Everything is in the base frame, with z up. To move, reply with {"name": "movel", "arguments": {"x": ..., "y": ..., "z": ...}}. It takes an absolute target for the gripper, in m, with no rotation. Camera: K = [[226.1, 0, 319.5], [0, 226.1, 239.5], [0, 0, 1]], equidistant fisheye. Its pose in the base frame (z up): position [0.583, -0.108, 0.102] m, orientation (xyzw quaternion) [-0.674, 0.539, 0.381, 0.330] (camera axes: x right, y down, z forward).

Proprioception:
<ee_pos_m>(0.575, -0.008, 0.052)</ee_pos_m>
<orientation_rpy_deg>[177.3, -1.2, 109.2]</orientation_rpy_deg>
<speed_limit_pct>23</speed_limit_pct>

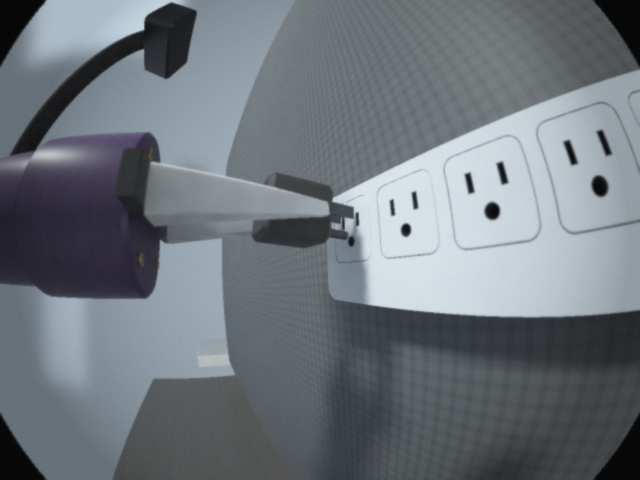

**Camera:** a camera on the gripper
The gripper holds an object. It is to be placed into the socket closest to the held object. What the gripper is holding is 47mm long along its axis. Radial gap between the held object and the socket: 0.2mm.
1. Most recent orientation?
[177.3, -1.2, 109.2]
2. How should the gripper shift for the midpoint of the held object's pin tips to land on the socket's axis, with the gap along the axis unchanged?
{"name": "movel", "arguments": {"x": 0.572, "y": -0.009, "z": 0.052}}
